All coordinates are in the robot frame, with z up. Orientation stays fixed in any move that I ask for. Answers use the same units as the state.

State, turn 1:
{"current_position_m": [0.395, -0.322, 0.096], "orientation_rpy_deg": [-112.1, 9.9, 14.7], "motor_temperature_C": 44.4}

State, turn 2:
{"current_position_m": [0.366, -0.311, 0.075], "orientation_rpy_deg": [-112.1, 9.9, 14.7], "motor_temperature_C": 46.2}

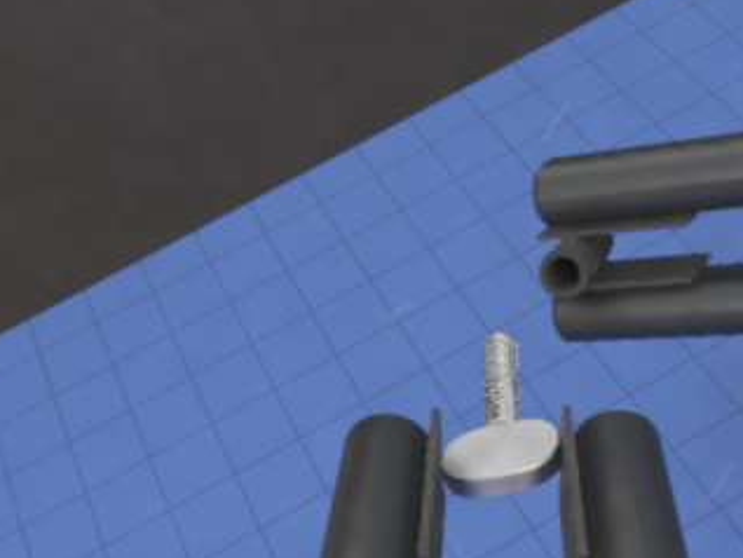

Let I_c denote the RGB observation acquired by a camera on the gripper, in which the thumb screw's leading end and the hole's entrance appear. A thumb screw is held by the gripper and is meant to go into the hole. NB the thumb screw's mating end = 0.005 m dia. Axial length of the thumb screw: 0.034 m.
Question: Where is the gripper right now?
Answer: [0.366, -0.311, 0.075]
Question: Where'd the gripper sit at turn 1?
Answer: [0.395, -0.322, 0.096]
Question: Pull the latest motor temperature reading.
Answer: 46.2 C
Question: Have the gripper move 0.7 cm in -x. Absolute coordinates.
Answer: [0.359, -0.311, 0.075]
